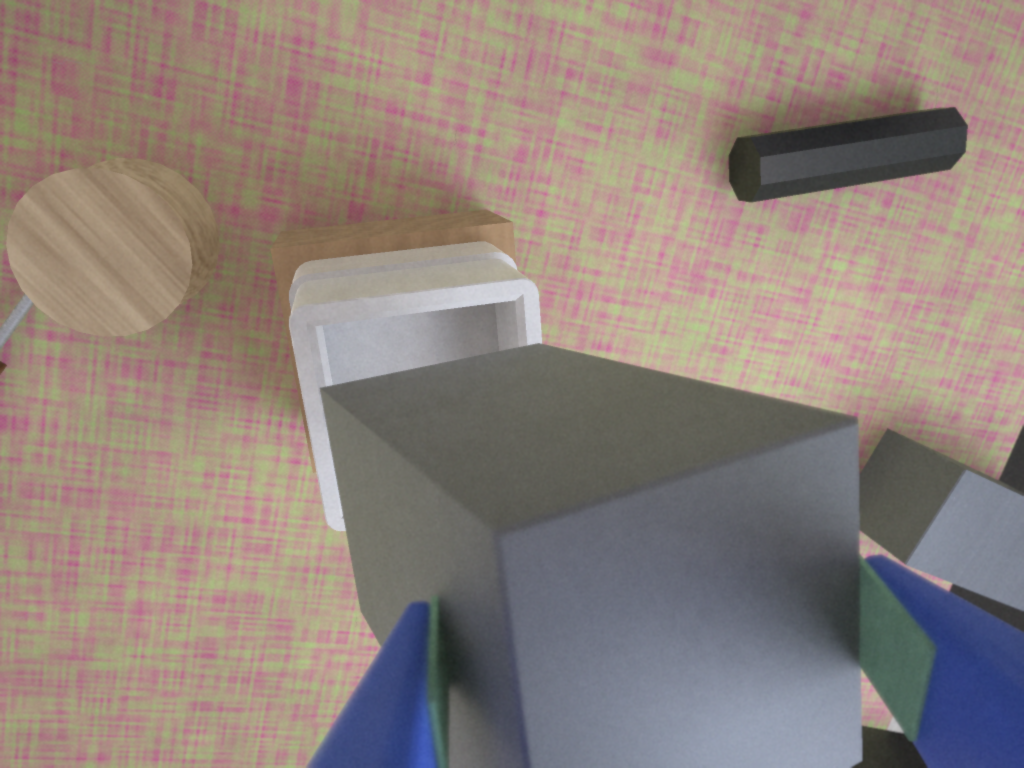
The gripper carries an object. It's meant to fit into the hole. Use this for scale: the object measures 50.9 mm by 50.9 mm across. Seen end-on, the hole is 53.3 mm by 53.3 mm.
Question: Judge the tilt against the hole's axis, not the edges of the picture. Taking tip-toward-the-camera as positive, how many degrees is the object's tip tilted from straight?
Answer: -4 degrees
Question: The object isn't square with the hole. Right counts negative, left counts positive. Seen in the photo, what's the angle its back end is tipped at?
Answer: -14°
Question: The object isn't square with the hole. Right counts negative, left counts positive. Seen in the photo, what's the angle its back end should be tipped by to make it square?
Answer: 14°
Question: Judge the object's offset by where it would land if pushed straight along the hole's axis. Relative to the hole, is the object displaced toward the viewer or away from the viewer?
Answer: Away from the viewer
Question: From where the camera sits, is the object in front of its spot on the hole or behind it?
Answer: behind
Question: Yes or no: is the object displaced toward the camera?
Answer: No
